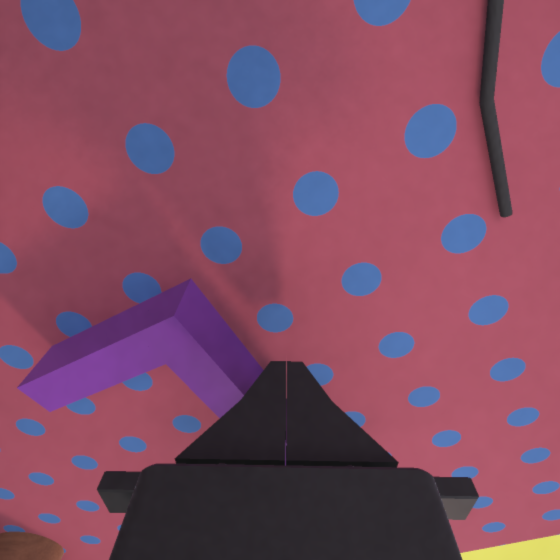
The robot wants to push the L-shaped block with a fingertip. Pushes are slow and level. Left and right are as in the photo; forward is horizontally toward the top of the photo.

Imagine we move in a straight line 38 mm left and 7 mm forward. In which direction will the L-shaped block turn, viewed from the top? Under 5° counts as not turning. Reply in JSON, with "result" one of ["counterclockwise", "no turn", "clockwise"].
{"result": "counterclockwise"}
